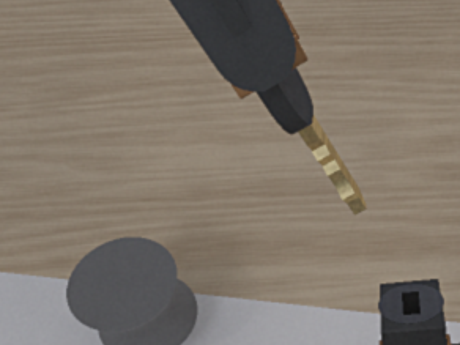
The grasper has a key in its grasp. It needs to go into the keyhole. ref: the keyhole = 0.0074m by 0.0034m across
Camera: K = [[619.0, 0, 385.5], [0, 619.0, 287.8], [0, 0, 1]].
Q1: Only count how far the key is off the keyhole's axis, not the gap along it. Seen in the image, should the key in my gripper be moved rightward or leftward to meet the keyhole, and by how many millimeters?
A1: Rightward, 7.5 mm

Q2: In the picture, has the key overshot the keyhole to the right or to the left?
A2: It has overshot to the left.
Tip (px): (360,209)

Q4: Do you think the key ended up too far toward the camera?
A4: No

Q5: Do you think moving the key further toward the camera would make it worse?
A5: No
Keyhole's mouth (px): (411,303)
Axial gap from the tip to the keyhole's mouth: 16.2 mm
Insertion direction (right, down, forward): [0.09, 0.82, 0.56]
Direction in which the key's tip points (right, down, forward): [0.47, 0.71, 0.53]
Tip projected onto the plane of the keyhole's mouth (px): (369,281)

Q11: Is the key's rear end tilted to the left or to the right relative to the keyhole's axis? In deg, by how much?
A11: Left, 23 deg

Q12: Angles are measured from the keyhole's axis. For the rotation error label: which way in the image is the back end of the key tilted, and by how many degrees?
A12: Left, 23°
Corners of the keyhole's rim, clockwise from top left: (401,292), (418,291), (421,314), (403,315)
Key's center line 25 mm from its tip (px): (287,93)
